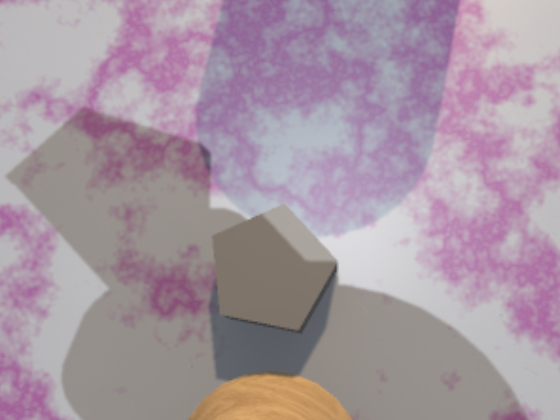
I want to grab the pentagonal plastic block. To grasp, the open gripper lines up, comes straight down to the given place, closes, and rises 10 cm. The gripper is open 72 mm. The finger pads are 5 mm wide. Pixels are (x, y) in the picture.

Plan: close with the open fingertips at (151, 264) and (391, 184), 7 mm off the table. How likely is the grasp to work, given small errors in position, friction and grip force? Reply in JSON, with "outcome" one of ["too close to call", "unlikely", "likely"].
{"outcome": "likely"}
